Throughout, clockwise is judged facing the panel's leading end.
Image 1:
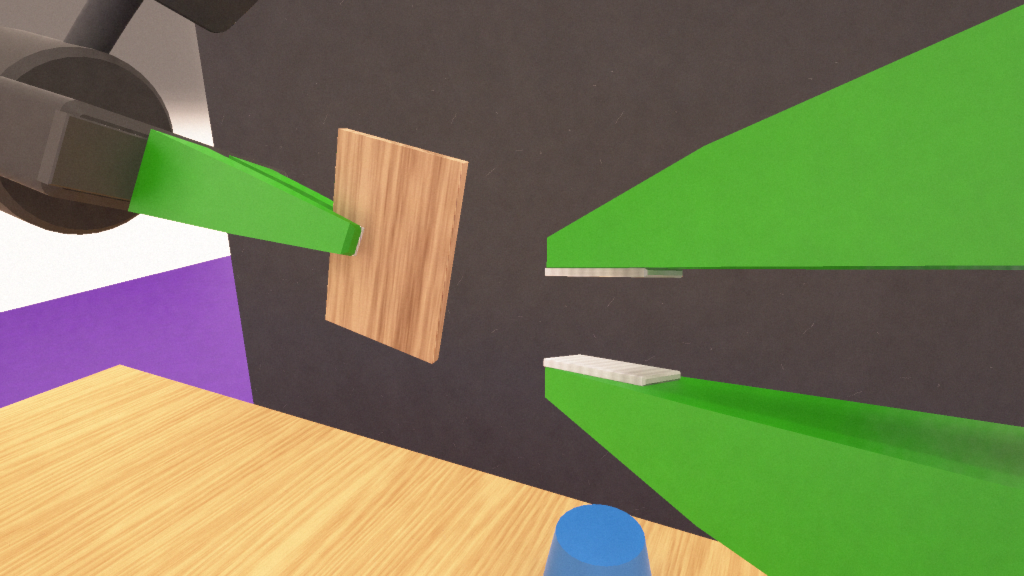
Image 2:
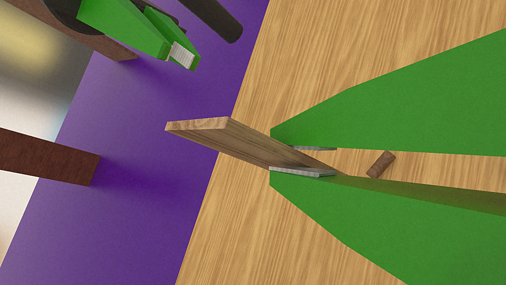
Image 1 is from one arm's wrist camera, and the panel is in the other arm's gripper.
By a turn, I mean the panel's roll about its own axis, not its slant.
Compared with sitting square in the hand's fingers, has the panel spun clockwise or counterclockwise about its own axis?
counterclockwise
